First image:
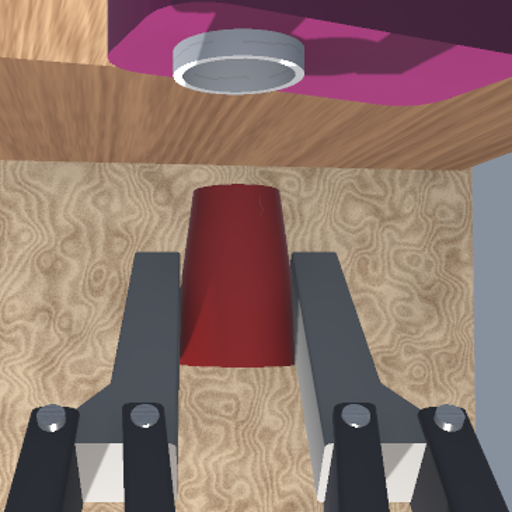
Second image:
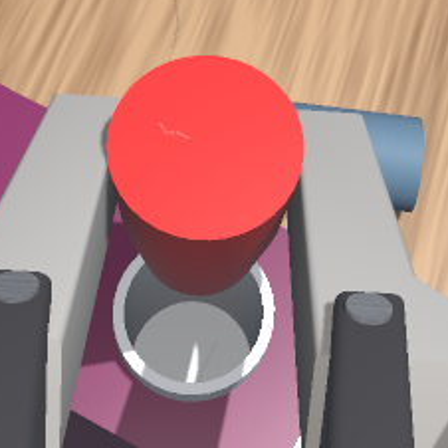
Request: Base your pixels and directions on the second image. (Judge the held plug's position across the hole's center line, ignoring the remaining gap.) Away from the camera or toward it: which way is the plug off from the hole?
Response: away

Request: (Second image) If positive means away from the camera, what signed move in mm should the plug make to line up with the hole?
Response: -5.0 mm
